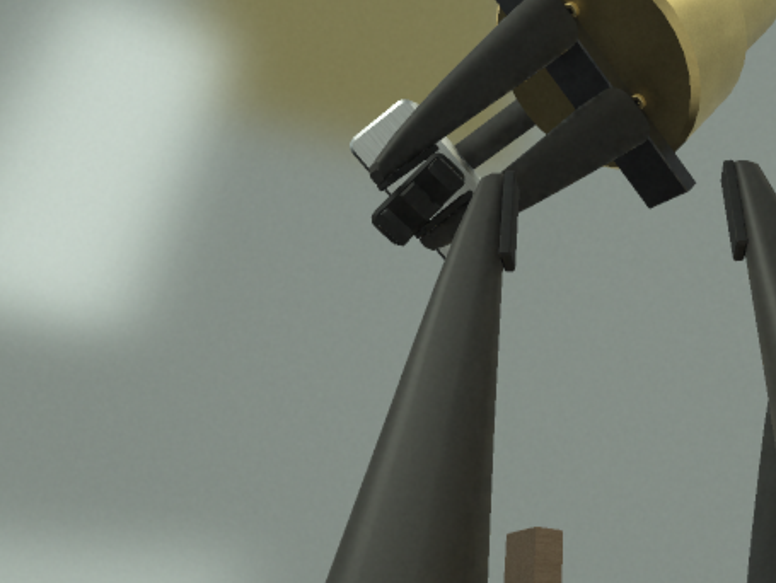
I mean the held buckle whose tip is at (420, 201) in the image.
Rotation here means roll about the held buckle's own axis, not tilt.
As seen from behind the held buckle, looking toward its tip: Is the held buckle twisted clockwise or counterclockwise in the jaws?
clockwise

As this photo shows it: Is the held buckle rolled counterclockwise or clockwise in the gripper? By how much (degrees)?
counterclockwise, 8.7 degrees

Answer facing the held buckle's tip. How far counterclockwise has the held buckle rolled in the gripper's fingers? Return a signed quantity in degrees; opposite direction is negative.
8.7

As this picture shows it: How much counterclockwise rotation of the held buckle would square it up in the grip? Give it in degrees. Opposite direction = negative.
-8.7
